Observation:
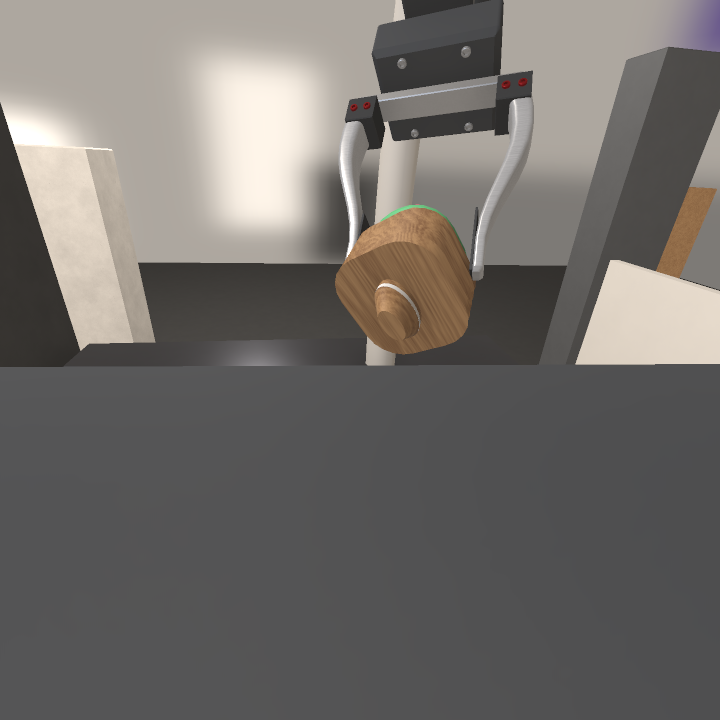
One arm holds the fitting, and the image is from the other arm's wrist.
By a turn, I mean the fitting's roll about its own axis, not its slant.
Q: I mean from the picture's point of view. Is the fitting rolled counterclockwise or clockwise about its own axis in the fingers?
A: counterclockwise
